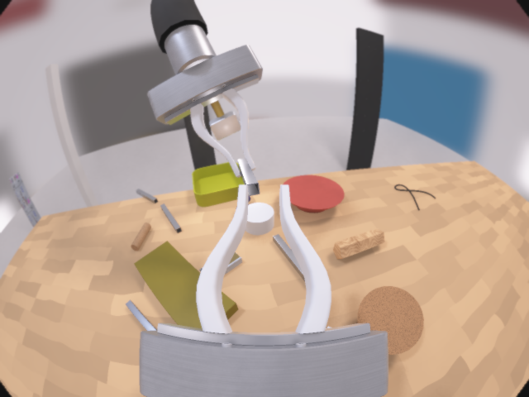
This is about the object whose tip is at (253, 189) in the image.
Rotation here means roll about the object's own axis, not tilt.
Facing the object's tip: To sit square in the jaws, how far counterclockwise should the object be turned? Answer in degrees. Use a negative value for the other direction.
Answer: 16.5
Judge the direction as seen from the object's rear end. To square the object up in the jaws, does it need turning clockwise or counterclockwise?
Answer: clockwise
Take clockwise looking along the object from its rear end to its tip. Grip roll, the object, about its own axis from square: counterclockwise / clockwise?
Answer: counterclockwise
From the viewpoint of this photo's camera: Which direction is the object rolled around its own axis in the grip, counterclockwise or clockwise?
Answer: clockwise
